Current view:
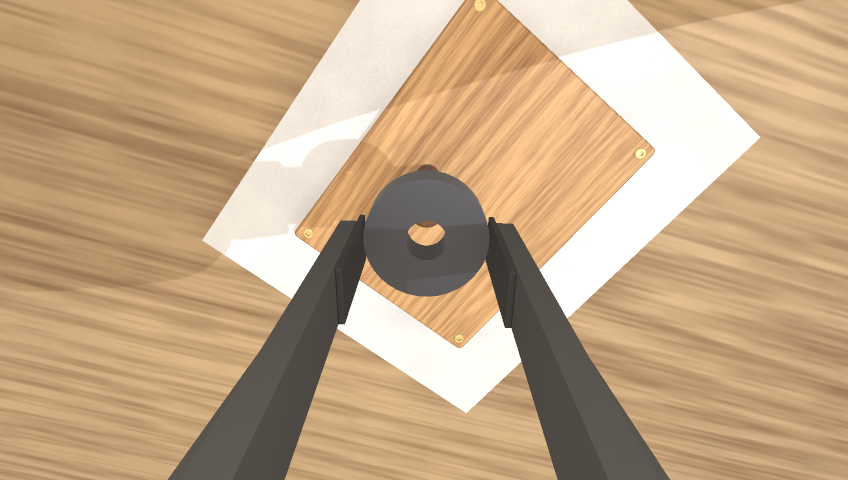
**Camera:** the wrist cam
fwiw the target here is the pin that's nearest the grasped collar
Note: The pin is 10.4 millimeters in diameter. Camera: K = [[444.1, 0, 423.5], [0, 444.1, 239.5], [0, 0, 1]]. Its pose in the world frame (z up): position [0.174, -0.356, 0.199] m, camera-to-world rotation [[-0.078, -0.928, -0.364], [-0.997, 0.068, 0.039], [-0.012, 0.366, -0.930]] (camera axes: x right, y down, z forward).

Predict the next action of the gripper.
It's lined up and straight, so slide it straight on.
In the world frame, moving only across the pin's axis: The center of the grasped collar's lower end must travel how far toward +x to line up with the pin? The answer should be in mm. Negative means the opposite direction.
0
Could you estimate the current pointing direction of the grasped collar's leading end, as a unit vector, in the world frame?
[0.00, 0.00, -1.00]
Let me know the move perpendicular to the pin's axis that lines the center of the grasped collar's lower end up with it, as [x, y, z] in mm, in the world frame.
[-0.4, 0.1, 0.0]
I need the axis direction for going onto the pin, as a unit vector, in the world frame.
[0.00, 0.00, -1.00]
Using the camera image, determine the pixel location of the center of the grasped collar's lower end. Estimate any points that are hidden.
(426, 227)
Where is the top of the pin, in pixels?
(426, 213)
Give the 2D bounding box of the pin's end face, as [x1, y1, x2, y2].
[414, 201, 439, 225]
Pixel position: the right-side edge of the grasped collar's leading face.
(484, 228)
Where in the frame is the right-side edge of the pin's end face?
(439, 214)
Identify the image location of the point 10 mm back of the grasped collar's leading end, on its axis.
(426, 240)
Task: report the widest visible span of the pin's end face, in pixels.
25
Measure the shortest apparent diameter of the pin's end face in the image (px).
24
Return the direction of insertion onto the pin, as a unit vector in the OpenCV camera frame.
[0.01, -0.37, 0.93]
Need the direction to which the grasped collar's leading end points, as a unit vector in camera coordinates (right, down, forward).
[0.01, -0.37, 0.93]
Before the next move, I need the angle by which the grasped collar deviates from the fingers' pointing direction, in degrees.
0
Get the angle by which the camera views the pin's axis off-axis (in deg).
18
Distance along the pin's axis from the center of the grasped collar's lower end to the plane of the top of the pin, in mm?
14 mm
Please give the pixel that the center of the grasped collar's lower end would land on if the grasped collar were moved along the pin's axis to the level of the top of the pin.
(426, 212)
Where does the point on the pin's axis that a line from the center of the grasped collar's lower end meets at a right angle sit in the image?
(426, 228)
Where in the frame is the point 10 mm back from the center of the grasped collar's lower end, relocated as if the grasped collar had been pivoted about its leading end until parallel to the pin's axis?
(426, 240)
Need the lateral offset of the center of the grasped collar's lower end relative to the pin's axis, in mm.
0
